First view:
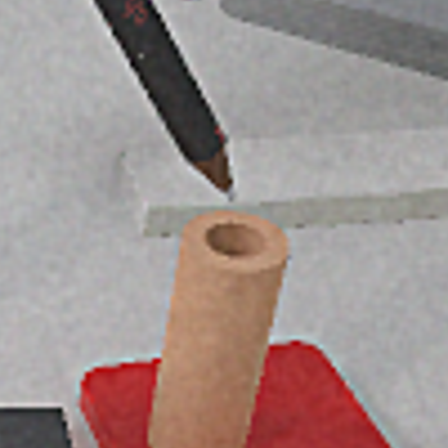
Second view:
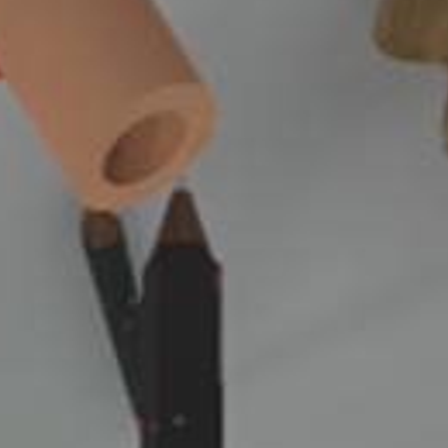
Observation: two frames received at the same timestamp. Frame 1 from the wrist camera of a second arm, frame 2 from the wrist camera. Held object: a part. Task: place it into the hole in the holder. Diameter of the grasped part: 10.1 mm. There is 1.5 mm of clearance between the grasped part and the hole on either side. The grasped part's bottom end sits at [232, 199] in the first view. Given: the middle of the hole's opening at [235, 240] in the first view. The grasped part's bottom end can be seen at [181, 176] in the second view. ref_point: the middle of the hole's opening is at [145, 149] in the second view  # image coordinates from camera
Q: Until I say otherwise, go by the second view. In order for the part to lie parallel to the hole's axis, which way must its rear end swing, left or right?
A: right
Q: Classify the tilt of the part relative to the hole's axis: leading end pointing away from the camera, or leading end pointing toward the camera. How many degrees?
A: away, 25 degrees
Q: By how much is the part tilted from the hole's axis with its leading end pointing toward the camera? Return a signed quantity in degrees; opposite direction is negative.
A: -25
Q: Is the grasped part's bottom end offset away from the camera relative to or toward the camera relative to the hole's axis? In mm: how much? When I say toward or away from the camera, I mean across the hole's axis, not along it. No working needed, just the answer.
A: toward, 2.9 mm
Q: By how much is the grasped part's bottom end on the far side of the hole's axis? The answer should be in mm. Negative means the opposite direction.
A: -2.9
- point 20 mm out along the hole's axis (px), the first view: [252, 154]
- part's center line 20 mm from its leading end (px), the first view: [194, 130]
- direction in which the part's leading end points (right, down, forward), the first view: [0.51, 0.56, 0.65]
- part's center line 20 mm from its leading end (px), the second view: [181, 295]
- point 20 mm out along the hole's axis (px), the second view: [220, 271]
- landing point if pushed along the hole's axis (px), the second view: [152, 129]
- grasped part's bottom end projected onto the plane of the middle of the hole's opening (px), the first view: [226, 231]
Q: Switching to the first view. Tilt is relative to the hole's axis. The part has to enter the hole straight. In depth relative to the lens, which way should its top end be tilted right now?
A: Away from the lens
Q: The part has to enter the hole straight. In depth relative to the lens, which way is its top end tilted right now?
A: Toward the lens
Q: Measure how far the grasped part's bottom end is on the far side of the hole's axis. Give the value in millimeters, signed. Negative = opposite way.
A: 2.9
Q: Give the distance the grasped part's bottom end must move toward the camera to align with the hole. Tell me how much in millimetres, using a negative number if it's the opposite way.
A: 2.9
